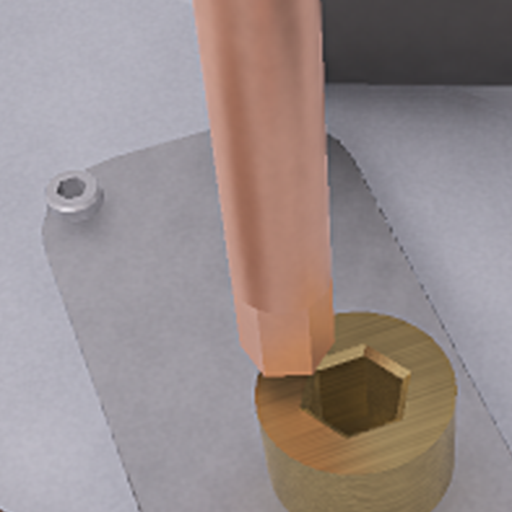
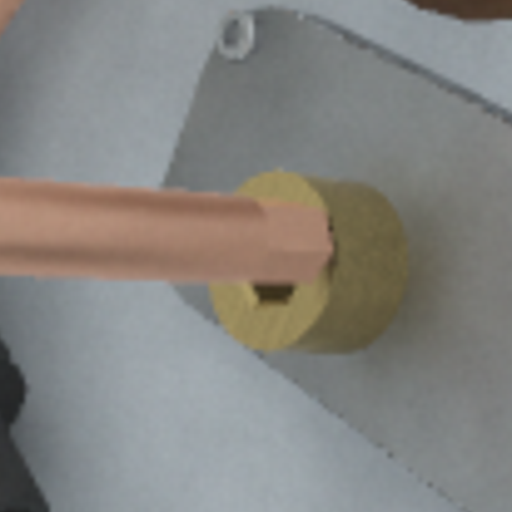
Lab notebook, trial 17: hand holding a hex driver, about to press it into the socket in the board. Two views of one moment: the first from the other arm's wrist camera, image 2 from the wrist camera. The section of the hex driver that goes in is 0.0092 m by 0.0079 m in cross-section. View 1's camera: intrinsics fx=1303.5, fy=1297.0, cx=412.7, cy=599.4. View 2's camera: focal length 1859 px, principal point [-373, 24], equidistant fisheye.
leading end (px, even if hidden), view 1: [287, 347]
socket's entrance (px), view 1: [355, 390]
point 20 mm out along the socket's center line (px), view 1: [344, 246]
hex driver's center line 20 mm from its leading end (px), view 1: [273, 192]
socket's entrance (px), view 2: [269, 260]
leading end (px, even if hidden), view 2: [306, 242]
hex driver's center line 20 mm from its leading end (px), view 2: [165, 235]
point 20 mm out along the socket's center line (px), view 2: [132, 247]
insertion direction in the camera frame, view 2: [0.90, 0.15, 0.41]
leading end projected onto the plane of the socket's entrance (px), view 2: [319, 244]
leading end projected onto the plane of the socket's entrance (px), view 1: [289, 359]
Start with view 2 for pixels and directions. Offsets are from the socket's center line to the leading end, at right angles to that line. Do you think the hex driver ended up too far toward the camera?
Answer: Yes
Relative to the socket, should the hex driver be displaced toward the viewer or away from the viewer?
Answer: Away from the viewer
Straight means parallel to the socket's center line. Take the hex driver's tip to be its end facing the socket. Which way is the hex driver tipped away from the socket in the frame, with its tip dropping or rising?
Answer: rising
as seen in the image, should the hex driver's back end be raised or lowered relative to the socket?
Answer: it should be raised.
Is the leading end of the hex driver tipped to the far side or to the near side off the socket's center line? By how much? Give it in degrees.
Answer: 0°
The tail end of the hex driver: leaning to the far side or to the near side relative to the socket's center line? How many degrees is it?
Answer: 0°
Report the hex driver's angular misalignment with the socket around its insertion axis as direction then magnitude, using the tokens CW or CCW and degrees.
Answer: CW 18
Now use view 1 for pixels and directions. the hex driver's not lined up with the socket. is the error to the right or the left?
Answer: to the left
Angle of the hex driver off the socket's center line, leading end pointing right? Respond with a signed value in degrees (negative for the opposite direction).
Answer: -2
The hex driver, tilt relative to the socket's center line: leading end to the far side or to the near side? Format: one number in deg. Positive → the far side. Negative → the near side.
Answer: -1
